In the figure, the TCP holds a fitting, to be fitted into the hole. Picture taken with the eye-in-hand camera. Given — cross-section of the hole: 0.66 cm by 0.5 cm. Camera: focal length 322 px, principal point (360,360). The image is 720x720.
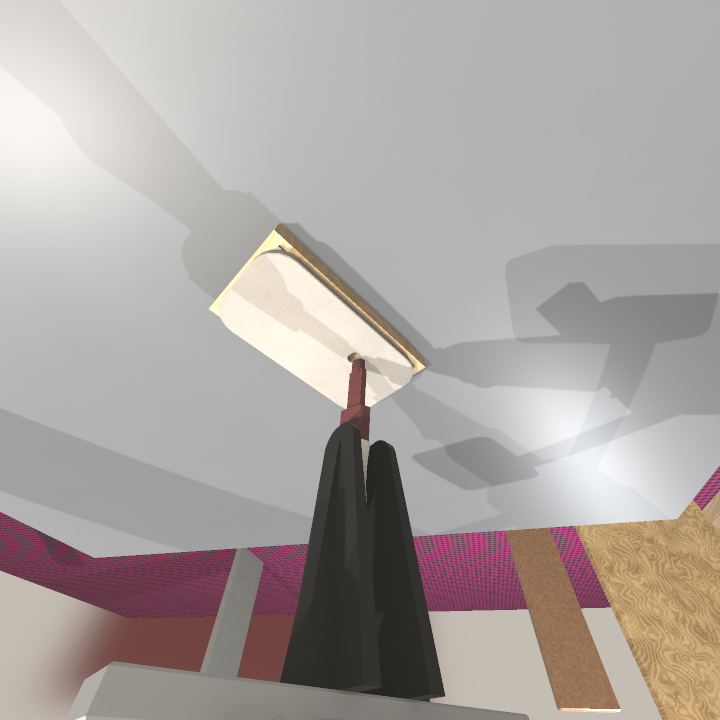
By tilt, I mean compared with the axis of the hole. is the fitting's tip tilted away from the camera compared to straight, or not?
no
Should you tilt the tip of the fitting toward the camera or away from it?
away
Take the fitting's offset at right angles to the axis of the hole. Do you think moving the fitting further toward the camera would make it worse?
No
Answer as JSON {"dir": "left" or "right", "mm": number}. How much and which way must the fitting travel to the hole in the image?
{"dir": "left", "mm": 2.3}
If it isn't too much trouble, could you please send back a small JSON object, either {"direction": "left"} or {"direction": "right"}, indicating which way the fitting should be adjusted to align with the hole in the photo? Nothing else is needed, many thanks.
{"direction": "left"}
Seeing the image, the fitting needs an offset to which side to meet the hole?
The left
